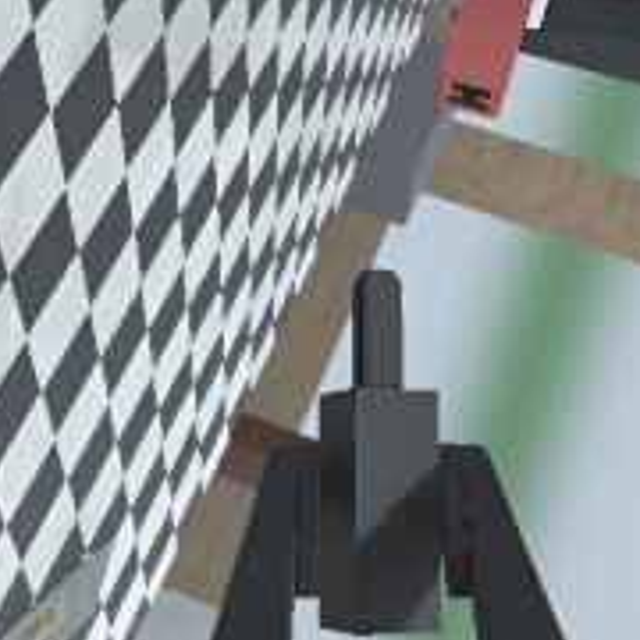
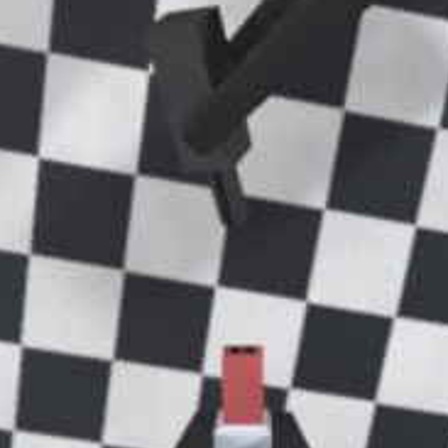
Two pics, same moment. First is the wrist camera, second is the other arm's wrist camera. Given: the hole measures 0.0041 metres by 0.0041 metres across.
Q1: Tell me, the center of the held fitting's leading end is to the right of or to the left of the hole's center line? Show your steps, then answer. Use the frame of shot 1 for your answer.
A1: Tip at [376, 270], hole at [469, 96]
Gap along the axis ≈ 20.5 mm
Pushed straight in, it lands at [432, 91]
Its miss has a component of 37.4 px to the left
Scale that way ≈ 9.96 px/mm
Offset = 37.4 / 9.96 = 3.8 mm
Final answer: Left
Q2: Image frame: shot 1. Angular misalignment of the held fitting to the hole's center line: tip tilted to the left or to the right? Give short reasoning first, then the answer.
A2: Tip at [376, 270]
30 mm back along its center line: [378, 600]
If it were straight, that would be at [281, 581]
The difference has a component of 100.3 px to the right
At about 11.47 px/mm, that's 100.3 / 11.47 = 8.7 mm
Its rear end leans asin(8.7 / 30) = 17° that way, so its tip points to the left
Final answer: Left
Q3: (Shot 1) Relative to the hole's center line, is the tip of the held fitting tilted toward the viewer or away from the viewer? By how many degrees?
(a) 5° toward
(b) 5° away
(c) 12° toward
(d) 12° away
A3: c
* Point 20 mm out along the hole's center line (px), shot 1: [417, 273]
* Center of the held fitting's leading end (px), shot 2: [236, 224]
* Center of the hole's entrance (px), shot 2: [242, 350]
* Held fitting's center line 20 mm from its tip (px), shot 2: [204, 105]
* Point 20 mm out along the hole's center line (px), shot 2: [241, 231]
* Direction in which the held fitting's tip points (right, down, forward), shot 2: [0.22, 0.74, 0.63]
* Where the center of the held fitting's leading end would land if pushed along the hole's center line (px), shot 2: [237, 343]
